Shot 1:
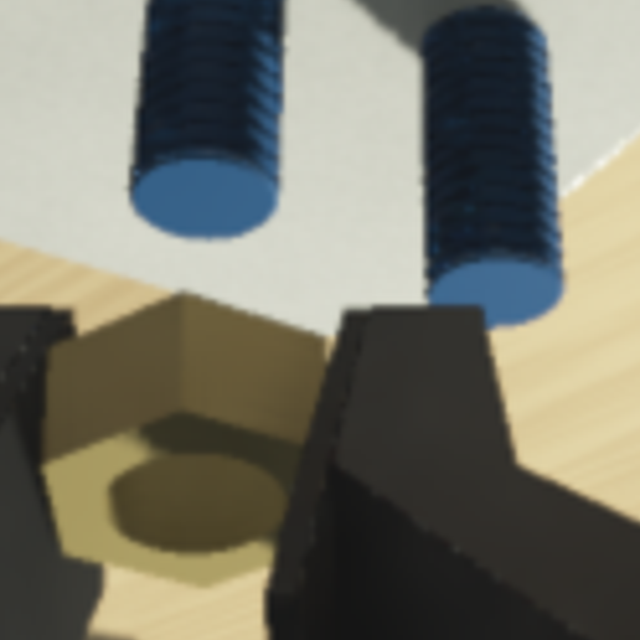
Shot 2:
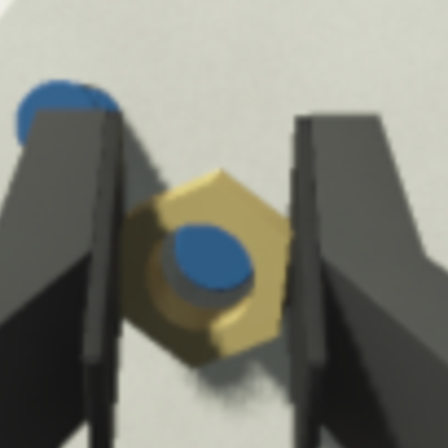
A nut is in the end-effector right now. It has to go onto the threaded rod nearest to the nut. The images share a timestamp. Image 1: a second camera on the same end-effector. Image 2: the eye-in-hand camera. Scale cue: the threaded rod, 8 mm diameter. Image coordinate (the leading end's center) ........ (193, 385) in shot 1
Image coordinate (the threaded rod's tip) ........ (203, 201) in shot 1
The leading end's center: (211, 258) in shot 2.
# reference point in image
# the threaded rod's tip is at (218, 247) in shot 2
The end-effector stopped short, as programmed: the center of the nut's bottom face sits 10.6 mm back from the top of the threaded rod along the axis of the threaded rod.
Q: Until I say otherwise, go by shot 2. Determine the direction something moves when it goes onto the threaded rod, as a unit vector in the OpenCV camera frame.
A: [-0.03, -0.07, 1.00]
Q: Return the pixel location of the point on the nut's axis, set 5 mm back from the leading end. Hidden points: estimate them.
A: (203, 272)
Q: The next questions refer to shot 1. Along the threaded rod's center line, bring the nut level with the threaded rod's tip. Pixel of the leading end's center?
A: (202, 200)
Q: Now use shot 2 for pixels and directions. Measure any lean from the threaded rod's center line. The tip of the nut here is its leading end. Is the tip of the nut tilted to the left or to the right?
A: The tip is tilted to the right.
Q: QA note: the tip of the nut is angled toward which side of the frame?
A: Right
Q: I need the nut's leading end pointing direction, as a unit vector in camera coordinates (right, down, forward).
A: [0.04, -0.20, 0.98]
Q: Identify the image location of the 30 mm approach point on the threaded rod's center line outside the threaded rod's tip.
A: (194, 280)
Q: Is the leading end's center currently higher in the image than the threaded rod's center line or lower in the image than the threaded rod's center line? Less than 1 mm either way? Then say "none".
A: none
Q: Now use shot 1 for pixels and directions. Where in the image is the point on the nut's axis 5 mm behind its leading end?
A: (193, 473)
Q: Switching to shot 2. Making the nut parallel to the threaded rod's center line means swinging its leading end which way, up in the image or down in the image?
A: down
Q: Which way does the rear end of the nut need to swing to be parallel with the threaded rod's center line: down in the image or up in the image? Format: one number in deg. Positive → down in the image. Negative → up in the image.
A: -8
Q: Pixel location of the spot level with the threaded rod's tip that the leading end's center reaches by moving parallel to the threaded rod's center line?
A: (218, 248)
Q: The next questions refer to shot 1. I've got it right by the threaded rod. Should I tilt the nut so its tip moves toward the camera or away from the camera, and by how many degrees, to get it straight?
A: Tip toward the camera, 8°
